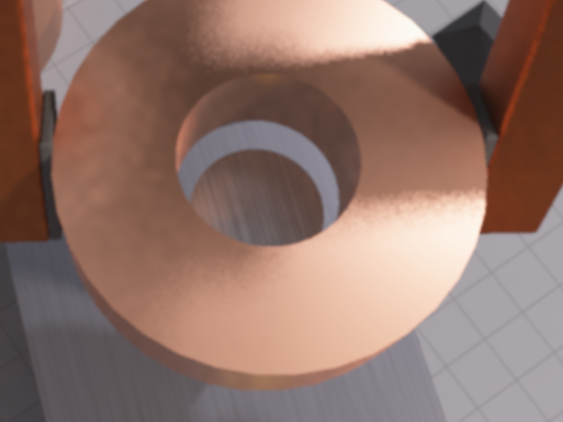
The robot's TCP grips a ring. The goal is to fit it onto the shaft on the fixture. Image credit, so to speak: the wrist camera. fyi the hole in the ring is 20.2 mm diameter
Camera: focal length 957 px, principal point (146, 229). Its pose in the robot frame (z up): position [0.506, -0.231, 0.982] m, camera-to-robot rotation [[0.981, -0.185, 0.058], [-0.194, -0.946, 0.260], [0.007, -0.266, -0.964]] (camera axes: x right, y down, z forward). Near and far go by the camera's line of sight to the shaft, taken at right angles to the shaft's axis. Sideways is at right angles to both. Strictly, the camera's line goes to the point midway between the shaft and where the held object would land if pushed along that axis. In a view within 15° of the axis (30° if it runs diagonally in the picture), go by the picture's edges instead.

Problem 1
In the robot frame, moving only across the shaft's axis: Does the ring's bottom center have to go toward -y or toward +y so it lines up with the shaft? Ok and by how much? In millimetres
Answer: 1 mm +y
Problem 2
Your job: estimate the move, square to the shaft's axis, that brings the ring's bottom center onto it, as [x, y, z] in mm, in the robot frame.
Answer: [1.7, 1.1, 0.0]
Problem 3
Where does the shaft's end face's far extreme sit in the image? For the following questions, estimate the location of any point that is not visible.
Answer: (280, 153)
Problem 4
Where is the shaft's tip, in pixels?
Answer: (256, 212)
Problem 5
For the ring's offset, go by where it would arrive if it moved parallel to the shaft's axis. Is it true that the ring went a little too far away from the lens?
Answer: No
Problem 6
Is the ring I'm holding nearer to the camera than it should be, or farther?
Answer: It's nearer than it should be.
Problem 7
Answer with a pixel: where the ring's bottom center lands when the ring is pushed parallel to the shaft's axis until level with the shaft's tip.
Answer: (246, 222)
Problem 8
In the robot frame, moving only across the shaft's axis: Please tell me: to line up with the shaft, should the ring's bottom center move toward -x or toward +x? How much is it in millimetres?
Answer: 2 mm +x
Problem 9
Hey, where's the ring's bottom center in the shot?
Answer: (256, 196)
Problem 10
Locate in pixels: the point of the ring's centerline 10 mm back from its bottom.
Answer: (265, 168)
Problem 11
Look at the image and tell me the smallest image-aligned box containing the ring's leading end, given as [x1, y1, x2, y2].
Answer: [63, 25, 450, 389]
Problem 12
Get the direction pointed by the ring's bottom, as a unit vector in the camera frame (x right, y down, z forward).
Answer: [0.01, 0.29, 0.96]
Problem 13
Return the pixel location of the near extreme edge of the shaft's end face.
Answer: (232, 272)
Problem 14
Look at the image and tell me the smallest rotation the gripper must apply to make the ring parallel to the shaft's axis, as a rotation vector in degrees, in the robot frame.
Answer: [1, 0, 0]
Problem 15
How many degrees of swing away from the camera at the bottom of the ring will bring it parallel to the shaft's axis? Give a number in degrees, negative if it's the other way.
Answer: 0.9
